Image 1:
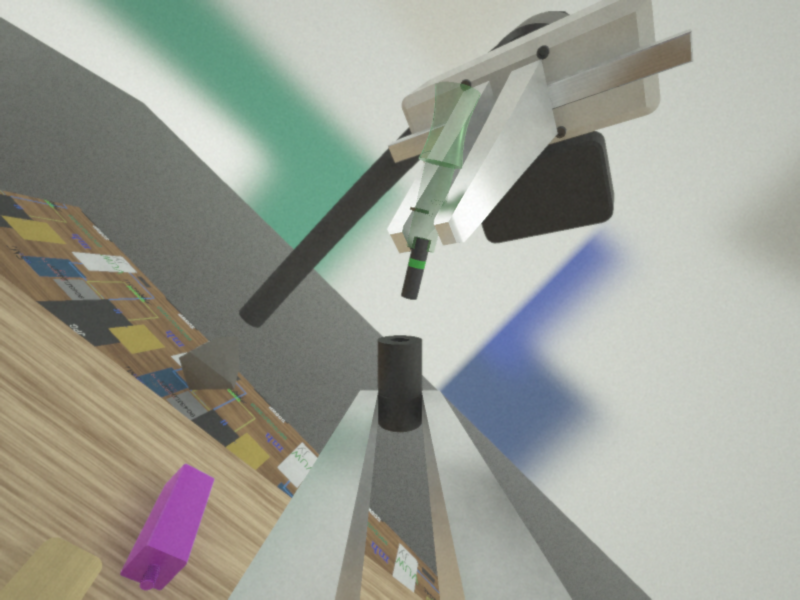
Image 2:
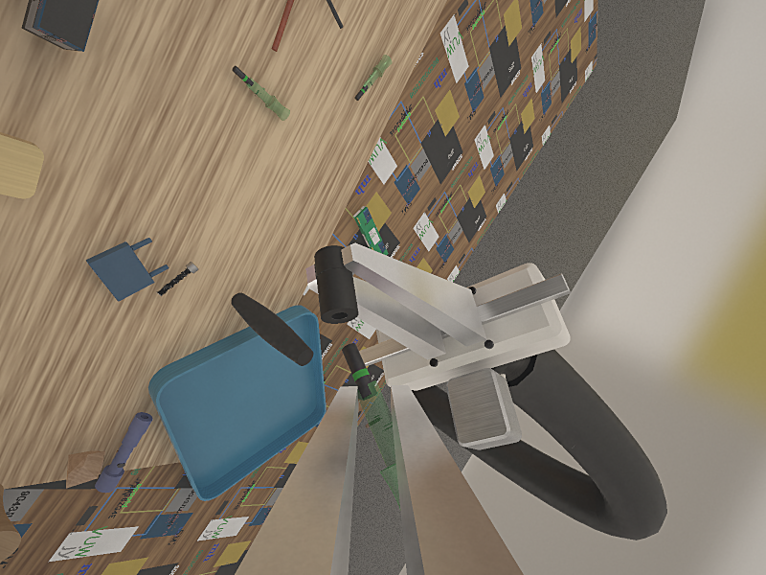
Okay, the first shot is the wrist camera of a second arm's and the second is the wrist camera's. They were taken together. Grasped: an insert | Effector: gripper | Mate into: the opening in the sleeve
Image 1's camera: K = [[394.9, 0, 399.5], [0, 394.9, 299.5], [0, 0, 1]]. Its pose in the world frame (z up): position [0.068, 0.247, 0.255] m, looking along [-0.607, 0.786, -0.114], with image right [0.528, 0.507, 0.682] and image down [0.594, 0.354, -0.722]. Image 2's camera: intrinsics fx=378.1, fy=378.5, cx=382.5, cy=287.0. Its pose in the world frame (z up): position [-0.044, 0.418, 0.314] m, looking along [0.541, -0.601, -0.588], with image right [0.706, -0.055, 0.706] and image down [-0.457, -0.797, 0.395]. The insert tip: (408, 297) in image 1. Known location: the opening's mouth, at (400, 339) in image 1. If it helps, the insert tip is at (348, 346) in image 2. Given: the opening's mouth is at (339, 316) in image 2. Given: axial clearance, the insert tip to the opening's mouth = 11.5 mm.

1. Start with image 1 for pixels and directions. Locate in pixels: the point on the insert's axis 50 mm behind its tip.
(454, 103)
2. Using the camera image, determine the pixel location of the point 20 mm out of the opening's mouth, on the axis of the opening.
(400, 266)
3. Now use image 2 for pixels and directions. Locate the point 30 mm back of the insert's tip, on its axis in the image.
(389, 441)
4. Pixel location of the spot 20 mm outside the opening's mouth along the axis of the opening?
(347, 376)
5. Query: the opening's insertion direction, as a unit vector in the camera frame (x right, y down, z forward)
[-0.17, -0.88, 0.45]
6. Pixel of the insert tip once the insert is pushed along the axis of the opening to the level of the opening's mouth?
(344, 313)
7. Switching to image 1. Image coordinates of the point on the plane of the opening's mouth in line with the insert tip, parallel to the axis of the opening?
(408, 338)
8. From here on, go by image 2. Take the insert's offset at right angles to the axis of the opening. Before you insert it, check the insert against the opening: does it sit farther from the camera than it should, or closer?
Closer
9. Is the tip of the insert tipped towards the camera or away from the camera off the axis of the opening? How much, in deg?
Away, 1°
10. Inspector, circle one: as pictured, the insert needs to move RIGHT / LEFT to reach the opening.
Left
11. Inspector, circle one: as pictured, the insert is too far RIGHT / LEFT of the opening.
Right
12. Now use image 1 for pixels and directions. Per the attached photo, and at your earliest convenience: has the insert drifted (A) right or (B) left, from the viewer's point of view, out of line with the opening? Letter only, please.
A
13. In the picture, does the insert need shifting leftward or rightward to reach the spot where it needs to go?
It needs shifting leftward.
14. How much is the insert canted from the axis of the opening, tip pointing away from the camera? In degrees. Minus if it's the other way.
7
